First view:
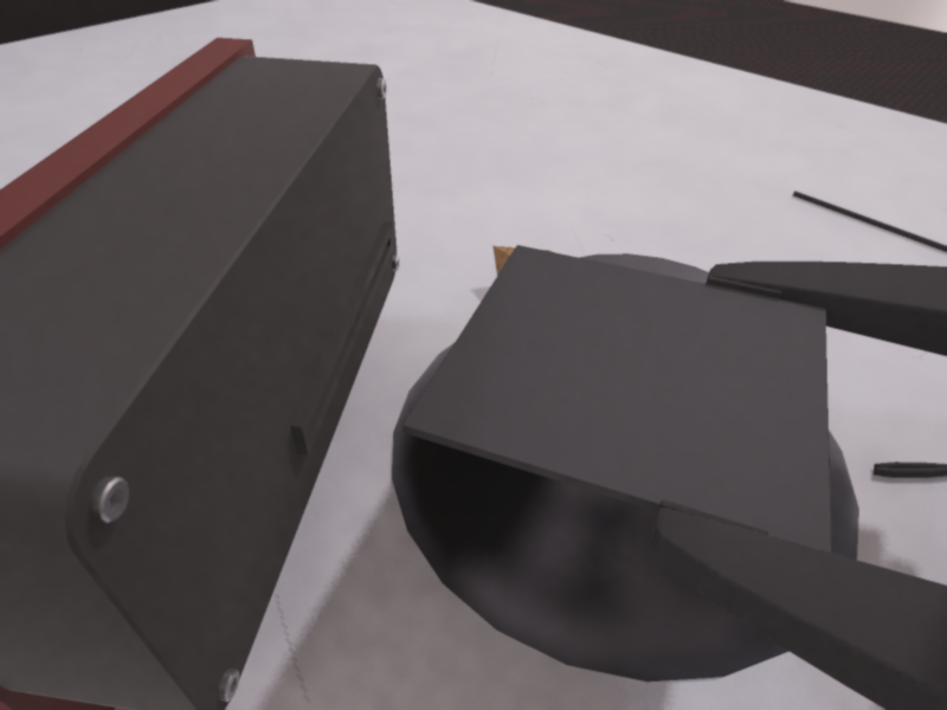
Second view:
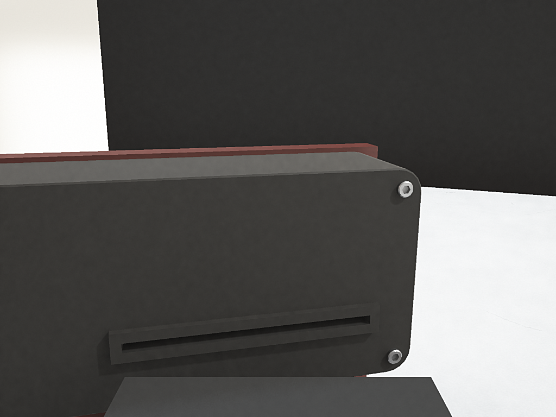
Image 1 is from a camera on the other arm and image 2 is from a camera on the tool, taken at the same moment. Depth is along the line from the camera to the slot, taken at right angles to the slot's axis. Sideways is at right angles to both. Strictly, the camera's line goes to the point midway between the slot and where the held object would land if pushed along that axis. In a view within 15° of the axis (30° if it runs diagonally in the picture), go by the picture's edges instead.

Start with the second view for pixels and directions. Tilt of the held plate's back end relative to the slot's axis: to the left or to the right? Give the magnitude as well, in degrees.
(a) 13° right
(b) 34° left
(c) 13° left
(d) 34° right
c
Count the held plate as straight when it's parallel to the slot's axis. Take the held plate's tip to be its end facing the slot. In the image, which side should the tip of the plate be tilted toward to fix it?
Left
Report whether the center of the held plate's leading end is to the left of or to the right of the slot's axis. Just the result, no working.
Right
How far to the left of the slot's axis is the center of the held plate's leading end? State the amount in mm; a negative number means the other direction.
-1
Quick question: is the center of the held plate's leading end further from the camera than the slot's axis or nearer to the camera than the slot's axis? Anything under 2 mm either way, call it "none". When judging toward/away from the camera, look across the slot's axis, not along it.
none
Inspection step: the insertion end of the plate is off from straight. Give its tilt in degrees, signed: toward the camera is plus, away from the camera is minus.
-6°
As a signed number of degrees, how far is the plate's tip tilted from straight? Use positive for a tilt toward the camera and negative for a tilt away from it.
-6°
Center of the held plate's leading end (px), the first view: (468, 323)
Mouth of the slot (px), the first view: (357, 319)
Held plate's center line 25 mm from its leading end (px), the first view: (579, 351)
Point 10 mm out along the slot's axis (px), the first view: (400, 323)
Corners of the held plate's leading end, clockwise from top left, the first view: (515, 245), (515, 252), (404, 429), (403, 422)
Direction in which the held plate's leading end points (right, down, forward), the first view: [-0.93, -0.25, 0.28]
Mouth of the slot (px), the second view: (252, 333)
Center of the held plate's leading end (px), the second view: (277, 380)
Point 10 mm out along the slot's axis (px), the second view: (261, 352)
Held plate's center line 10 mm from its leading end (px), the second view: (277, 408)
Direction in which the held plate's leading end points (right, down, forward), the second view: [0.00, -0.22, 0.97]
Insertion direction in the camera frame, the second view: [-0.24, -0.24, 0.94]
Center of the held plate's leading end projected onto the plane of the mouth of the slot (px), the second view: (254, 327)
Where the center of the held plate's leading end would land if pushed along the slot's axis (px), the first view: (356, 312)
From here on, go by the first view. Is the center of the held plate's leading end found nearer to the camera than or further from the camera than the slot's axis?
Nearer
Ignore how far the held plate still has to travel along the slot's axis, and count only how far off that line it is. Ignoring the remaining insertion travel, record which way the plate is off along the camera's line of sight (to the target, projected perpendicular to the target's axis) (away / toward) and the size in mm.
Toward, 1 mm
